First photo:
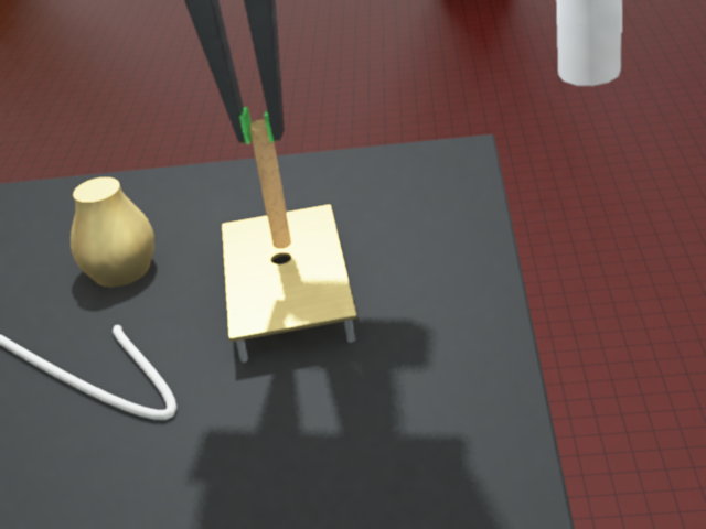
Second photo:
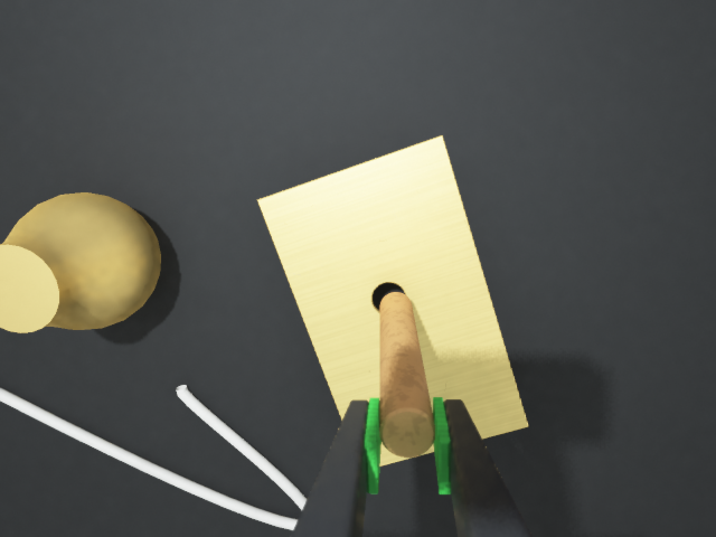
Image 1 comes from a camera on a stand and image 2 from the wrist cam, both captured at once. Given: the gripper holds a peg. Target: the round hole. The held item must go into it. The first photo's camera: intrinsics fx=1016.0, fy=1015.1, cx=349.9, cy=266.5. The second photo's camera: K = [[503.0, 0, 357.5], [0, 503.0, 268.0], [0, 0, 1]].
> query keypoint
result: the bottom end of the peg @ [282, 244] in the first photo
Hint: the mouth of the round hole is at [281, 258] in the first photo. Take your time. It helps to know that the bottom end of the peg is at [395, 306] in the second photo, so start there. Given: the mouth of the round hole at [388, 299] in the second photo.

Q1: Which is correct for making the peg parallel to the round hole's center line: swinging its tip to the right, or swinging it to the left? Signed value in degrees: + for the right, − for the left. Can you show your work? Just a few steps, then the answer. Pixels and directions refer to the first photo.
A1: Tip at [282, 244]
50 mm back along its center line: [270, 181]
If it were straight, that would be at [270, 181]
The difference has a component of 0.5 px to the right
At about 1.54 px/mm, that's 0.5 / 1.54 = 0.3 mm
Its rear end leans asin(0.3 / 50) = 0° that way
Answer: 0
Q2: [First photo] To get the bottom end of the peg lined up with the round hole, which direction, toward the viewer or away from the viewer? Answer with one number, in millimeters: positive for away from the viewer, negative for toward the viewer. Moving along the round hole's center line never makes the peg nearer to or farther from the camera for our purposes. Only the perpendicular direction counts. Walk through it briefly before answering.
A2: The first photo: tip at [282, 244], round hole at [281, 258]
The second photo: tip at [395, 306], round hole at [388, 299]
Let g be the gap along the axis, d the offset away from the first photo's camera, and s the offset to the right in the first photo
s ≈ 2.8 mm
In the first photo it looks 9.1 mm out along the axis: 0.83 g + 0.56 d = 9.1
In the second photo it looks 3.2 mm out along the axis: 0.3 g - 0.9 d - 0.31 s = 3.2
Solving: g = 11.4 mm, d = -0.7 mm
Answer: 0.7
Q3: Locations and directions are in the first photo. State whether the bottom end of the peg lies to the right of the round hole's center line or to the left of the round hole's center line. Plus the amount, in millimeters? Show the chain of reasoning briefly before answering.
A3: Tip at [282, 244], round hole at [281, 258]
Gap along the axis ≈ 11.5 mm
Pushed straight in, it lands at [285, 258]
Its miss has a component of 4.0 px to the right
Scale that way ≈ 1.46 px/mm
Offset = 4.0 / 1.46 = 2.7 mm
Answer: Right, 2.7 mm
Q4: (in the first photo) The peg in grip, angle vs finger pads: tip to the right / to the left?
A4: Left
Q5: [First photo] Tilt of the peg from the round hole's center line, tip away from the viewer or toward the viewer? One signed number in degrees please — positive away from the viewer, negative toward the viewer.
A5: 1
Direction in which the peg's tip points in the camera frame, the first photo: [0.11, 0.80, 0.59]
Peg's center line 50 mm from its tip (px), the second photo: [400, 358]
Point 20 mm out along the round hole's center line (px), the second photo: [389, 314]
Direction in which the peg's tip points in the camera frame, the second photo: [0.04, -0.25, 0.97]
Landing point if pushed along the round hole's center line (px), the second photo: [395, 298]
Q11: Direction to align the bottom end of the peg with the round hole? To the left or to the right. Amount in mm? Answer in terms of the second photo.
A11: Left, 2.9 mm
